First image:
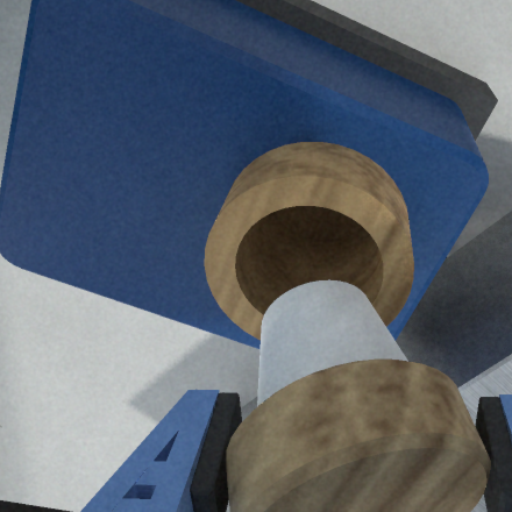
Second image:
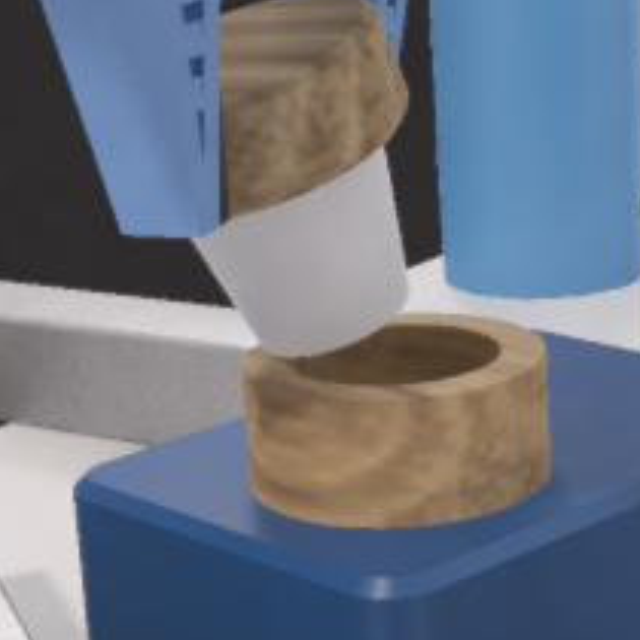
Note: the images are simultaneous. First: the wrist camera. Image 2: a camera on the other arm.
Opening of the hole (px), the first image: (309, 271)
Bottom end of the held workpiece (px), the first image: (316, 320)
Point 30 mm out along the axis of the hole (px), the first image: (283, 437)
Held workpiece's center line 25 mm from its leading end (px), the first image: (361, 486)
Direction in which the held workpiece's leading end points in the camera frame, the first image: [-0.27, -0.62, 0.74]
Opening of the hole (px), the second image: (393, 353)
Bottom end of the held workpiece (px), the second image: (334, 314)
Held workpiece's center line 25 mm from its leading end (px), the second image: (245, 89)
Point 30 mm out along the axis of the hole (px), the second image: (376, 52)
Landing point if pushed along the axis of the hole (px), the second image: (337, 353)
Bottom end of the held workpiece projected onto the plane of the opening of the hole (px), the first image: (319, 303)

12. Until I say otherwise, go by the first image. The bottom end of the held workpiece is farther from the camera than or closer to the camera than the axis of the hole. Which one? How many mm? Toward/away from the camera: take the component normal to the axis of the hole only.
Farther, 5.4 mm

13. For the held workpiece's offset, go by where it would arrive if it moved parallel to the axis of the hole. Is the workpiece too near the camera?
No

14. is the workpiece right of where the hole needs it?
yes

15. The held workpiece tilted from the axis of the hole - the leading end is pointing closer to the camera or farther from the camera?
Closer

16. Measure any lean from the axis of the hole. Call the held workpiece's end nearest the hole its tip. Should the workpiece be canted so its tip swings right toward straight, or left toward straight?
Right

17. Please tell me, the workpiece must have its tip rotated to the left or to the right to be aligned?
To the right.

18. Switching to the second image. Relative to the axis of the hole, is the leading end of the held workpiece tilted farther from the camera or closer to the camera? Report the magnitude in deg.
Farther, 10°

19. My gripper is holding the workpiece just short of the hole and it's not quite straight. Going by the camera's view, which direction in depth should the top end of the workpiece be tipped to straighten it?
Away from the camera

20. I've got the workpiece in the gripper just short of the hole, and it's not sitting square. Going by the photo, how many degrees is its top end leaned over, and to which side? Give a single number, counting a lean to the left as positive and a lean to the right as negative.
16°

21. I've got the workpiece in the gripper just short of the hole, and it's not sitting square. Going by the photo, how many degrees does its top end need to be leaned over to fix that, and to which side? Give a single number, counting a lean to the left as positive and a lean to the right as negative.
-16°

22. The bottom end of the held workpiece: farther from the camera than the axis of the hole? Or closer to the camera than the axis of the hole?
Farther

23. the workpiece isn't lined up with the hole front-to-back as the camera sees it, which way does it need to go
forward, toward the camera

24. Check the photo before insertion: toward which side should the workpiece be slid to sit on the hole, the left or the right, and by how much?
The right, 5.6 mm

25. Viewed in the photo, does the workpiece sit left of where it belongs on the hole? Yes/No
Yes
